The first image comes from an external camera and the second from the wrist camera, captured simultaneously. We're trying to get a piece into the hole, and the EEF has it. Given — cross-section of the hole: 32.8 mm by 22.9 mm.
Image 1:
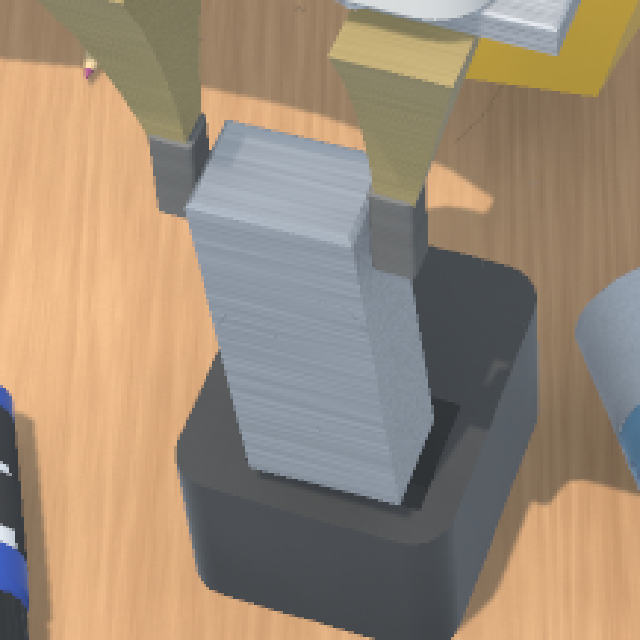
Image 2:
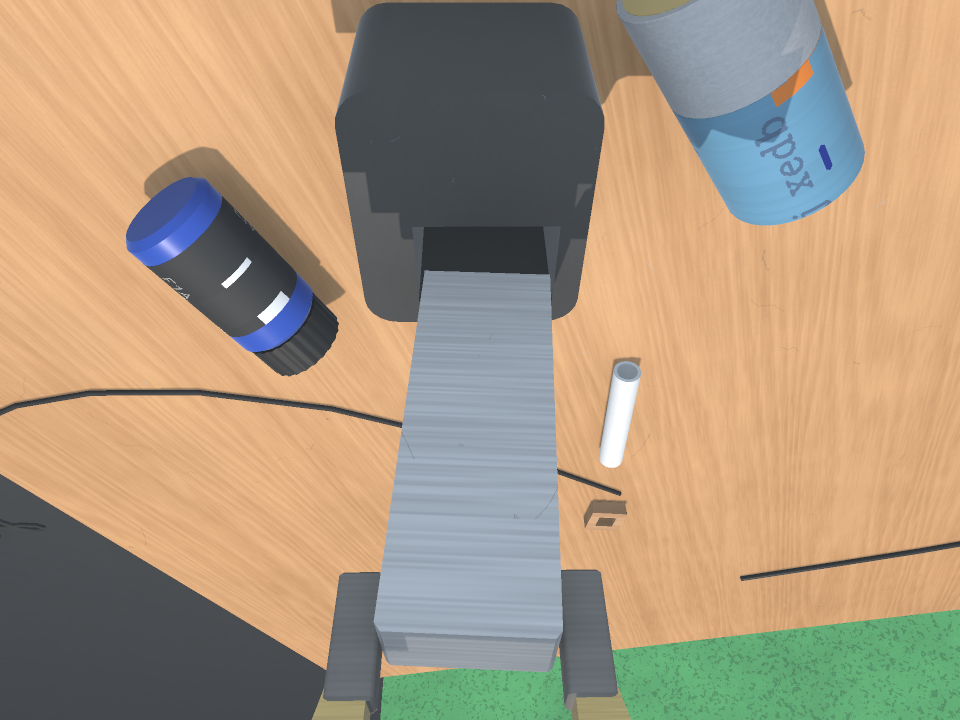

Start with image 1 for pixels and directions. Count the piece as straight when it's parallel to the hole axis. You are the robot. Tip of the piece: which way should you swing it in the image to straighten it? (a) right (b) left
b
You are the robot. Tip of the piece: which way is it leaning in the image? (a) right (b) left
a
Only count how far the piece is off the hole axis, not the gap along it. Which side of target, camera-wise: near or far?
Near.
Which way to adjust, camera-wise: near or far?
Far.
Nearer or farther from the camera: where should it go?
farther
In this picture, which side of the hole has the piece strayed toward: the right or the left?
It has strayed toward the left.
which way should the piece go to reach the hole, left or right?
right
